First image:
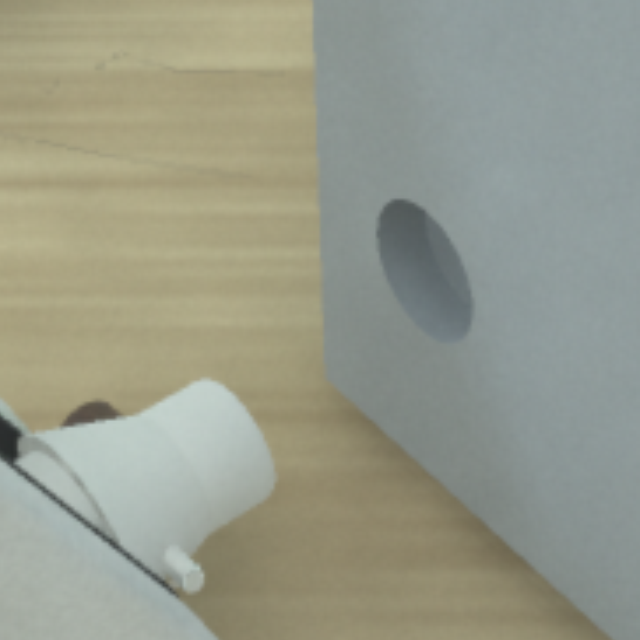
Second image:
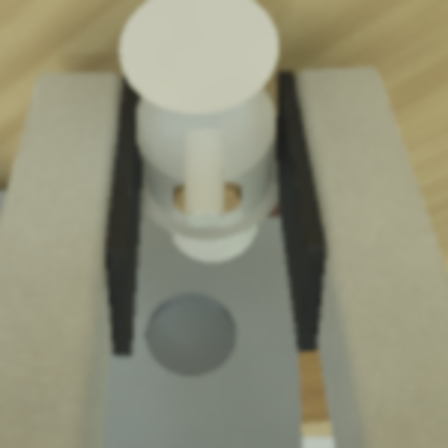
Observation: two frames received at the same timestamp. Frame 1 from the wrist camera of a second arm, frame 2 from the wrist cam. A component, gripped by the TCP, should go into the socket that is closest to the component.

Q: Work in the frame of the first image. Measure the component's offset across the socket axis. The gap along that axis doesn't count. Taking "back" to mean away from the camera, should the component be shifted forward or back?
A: forward
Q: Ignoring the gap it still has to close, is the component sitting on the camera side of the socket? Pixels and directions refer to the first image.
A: No
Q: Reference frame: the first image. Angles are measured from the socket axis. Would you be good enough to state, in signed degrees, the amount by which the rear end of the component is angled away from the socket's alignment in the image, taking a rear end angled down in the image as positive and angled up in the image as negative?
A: +4.0°
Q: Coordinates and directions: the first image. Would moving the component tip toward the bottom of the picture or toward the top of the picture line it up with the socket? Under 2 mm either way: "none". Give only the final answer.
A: Up
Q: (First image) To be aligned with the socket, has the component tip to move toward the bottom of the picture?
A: No
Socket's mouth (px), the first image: [423, 272]
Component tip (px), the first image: [236, 437]
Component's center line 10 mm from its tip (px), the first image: [151, 487]
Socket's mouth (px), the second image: [191, 334]
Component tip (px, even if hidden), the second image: [213, 224]
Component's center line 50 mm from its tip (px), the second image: [199, 50]
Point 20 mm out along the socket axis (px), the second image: [190, 304]
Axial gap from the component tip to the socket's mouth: 20.2 mm
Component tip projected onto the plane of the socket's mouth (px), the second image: [211, 262]
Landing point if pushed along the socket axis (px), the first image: [401, 355]
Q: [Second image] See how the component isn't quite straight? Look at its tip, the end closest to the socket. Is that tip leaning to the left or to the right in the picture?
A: Right
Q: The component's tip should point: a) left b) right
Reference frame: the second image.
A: a
